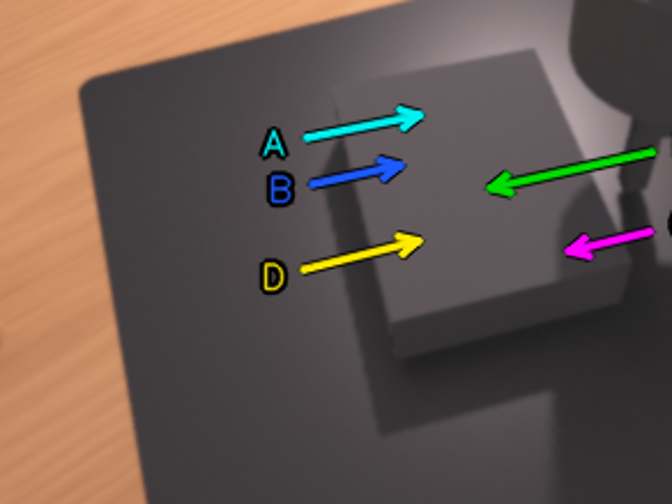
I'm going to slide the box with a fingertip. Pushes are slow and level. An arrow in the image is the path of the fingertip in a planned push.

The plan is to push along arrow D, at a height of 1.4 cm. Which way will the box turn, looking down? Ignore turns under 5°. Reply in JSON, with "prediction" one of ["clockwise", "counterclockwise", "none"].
{"prediction": "counterclockwise"}

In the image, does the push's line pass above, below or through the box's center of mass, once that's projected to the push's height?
Below it

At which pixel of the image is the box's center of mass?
[471, 191]

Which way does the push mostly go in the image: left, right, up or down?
right

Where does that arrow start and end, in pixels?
From [303, 269] to [418, 240]
